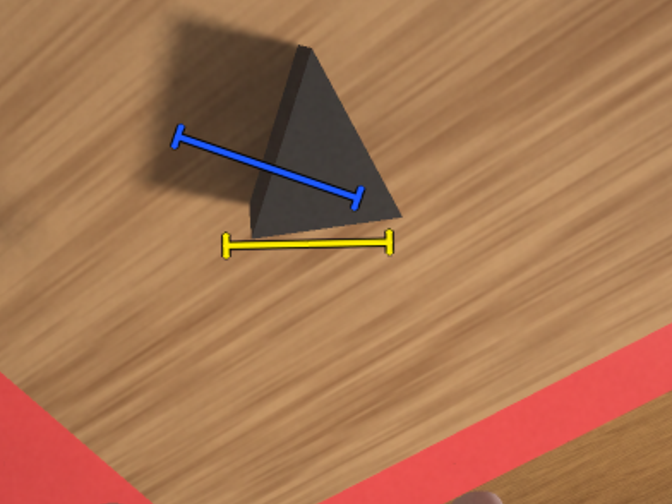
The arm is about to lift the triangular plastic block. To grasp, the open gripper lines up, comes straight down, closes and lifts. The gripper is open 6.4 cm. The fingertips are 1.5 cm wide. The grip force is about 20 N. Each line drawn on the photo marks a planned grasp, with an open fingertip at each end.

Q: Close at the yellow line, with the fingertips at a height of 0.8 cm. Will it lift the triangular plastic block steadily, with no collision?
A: No
